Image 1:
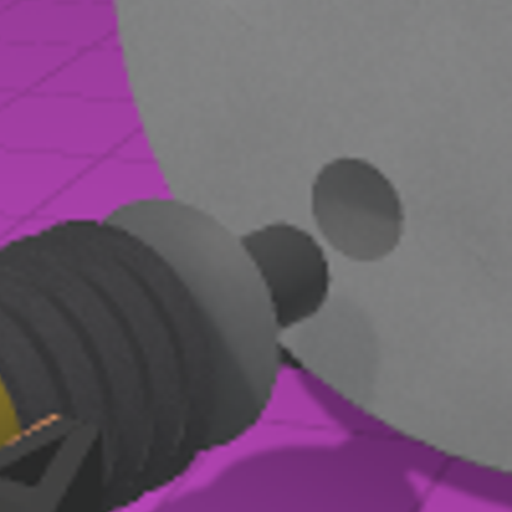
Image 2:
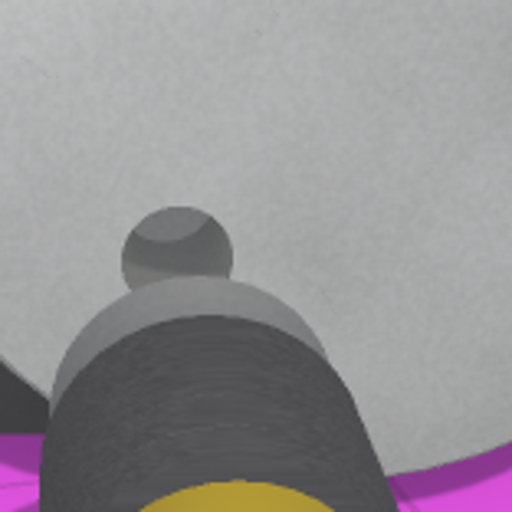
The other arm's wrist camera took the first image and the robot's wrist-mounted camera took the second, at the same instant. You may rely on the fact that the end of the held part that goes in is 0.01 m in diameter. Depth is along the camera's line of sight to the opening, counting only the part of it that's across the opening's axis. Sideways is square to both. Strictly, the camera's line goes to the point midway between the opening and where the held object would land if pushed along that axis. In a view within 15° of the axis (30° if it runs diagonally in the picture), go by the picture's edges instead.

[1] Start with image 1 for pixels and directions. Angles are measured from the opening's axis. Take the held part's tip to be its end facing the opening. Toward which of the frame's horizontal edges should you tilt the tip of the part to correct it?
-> Toward the top edge

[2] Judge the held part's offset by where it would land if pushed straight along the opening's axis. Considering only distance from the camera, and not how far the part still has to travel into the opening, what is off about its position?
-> It is too far from the camera

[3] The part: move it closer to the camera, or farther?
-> Closer

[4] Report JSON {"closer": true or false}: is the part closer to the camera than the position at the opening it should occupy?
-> {"closer": false}

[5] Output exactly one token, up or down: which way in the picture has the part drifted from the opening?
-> down

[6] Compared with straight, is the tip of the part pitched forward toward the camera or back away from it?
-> The tip is pitched back away from the camera.
